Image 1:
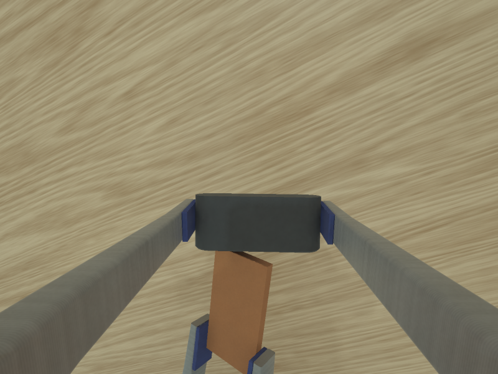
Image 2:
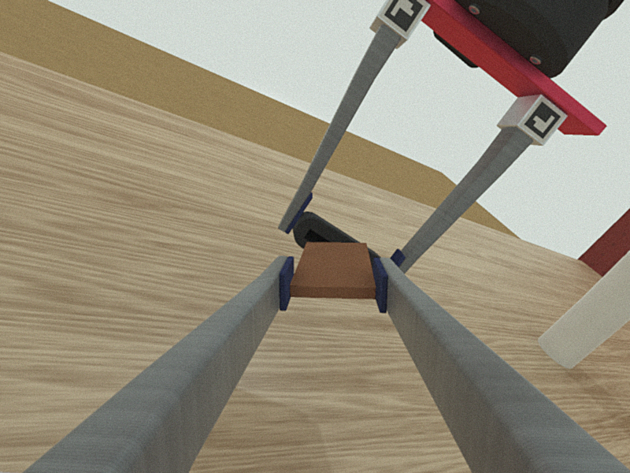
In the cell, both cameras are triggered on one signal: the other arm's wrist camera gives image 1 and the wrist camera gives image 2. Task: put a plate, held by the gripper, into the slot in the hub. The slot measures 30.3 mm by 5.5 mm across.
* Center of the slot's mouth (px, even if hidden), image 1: (242, 246)
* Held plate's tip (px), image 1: (242, 253)
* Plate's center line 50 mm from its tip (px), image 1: (232, 348)
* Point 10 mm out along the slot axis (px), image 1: (242, 267)
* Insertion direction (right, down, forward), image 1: [0.01, -1.00, -0.05]
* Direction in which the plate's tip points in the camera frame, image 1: [0.11, -0.97, -0.20]
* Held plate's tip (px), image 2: (336, 246)
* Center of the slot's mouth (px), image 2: (332, 249)
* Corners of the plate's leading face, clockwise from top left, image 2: (306, 242), (366, 242), (366, 251), (306, 250)
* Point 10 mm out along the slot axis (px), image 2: (335, 253)
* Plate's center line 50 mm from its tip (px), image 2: (333, 284)
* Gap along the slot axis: 2.7 mm
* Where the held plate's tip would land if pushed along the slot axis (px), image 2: (335, 245)
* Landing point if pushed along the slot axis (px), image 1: (243, 247)
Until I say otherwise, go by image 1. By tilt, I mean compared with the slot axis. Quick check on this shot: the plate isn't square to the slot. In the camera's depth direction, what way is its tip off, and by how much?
Toward the camera, 9°
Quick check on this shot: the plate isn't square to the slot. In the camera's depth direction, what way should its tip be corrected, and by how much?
Away from the camera, 9°
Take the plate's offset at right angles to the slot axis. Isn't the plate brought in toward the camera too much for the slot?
Yes
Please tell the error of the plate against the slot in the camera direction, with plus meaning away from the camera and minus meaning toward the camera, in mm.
-2.5 mm
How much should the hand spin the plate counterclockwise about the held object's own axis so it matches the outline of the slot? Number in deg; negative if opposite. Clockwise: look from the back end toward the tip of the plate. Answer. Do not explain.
-34
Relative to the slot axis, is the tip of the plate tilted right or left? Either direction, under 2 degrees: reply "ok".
Right
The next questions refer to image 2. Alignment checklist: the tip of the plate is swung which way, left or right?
right
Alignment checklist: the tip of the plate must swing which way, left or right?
left
